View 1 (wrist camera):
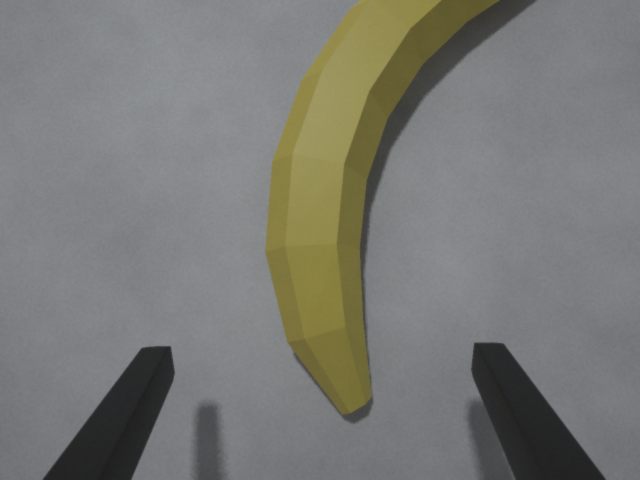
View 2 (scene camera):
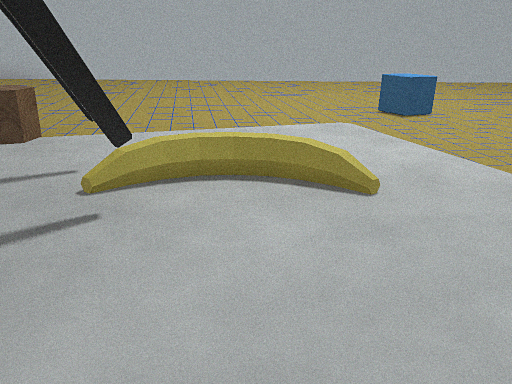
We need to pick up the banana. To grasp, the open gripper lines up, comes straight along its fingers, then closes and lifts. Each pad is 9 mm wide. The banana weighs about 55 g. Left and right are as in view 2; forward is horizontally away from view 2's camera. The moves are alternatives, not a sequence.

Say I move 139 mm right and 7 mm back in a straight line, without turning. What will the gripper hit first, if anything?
Nothing

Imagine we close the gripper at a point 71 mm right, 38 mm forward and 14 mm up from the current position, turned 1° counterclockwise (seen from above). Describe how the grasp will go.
The fingers miss it, and close on air.

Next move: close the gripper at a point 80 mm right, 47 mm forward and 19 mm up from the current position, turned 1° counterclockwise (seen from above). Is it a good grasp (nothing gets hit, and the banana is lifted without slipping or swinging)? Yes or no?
No

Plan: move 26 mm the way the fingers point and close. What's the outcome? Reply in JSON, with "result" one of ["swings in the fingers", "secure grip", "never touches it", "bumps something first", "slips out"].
{"result": "secure grip"}

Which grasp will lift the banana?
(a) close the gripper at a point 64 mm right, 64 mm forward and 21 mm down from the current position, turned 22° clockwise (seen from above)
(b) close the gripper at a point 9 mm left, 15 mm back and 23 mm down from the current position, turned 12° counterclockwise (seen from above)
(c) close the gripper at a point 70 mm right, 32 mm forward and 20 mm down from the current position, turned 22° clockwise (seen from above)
(c)

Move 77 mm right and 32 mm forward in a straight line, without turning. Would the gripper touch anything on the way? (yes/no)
no

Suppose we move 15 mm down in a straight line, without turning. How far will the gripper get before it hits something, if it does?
All the way
